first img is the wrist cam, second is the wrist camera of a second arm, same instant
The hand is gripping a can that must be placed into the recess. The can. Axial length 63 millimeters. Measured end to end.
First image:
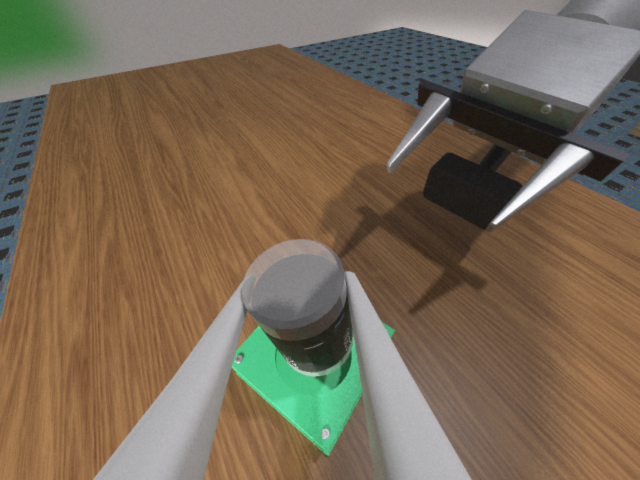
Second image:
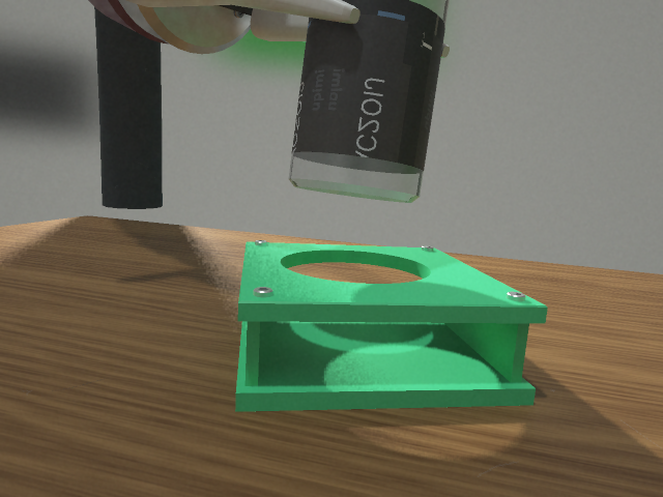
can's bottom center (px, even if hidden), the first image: [317, 338]
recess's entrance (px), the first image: [313, 352]
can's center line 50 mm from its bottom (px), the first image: [298, 292]
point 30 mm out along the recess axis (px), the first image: [310, 332]
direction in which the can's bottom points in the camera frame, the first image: [0.15, 0.65, 0.75]
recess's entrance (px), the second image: [355, 264]
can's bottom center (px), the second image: [352, 194]
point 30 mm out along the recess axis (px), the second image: [362, 168]
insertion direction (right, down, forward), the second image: [-0.06, 0.98, 0.18]
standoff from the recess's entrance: 22 mm
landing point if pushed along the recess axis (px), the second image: [347, 265]
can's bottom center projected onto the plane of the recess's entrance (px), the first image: [318, 352]
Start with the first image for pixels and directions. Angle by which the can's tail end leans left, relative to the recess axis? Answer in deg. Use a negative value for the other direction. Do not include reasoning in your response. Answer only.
+7
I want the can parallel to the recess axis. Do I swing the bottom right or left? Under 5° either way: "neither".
left
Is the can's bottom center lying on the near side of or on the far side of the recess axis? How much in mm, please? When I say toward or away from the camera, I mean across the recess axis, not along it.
near side, 1 mm
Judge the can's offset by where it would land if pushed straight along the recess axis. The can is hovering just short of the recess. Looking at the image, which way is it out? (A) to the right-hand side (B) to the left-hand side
A
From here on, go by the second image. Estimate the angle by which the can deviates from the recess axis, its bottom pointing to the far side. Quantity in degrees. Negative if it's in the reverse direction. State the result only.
-6
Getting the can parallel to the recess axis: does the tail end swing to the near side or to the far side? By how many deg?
near side, 6°
